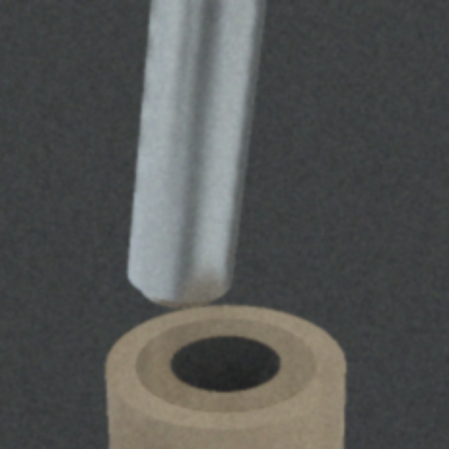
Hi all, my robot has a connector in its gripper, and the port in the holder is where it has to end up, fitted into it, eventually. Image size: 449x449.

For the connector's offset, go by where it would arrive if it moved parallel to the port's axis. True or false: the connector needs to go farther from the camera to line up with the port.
False
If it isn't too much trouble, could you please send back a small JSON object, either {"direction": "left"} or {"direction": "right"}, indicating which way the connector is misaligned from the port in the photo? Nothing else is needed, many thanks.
{"direction": "left"}
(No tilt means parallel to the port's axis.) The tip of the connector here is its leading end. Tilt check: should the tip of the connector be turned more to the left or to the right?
right
